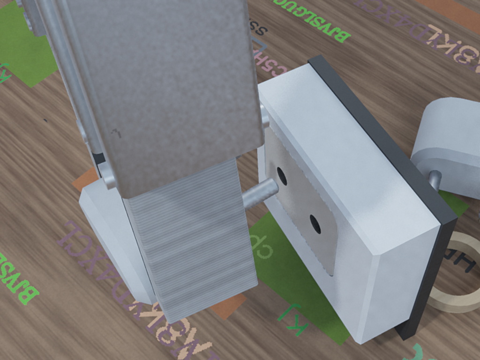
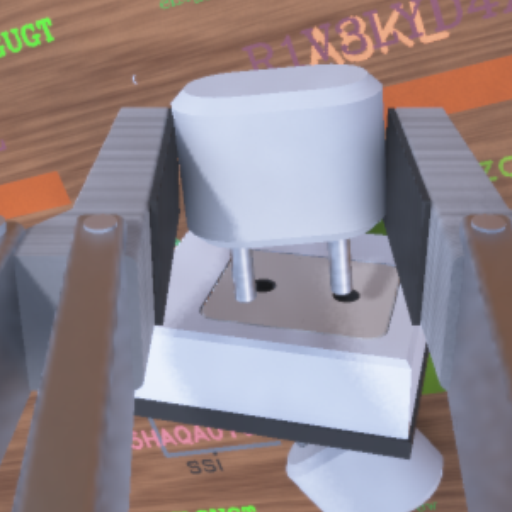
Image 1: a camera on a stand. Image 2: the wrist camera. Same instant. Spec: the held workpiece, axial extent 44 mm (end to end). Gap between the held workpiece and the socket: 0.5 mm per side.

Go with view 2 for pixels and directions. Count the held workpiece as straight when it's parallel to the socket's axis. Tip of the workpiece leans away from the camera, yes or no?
No
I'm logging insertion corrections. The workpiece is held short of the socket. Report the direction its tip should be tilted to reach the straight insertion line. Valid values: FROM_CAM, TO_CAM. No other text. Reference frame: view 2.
FROM_CAM
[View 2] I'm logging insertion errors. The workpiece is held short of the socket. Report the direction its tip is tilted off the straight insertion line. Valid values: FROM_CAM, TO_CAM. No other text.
TO_CAM
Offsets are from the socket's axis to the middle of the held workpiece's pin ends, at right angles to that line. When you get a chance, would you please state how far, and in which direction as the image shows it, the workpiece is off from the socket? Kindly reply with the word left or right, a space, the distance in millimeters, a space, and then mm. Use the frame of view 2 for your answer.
left 2 mm
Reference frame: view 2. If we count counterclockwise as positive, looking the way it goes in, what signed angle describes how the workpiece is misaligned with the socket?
16°
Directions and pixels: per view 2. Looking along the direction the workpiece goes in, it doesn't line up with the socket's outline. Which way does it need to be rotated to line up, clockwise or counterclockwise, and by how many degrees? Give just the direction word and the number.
clockwise 16
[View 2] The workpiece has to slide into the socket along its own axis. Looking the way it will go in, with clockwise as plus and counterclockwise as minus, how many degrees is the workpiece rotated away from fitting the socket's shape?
-16°
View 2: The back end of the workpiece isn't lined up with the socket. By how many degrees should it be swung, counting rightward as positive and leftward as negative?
+4°
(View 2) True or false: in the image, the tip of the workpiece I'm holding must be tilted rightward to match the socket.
False
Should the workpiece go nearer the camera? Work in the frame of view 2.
No
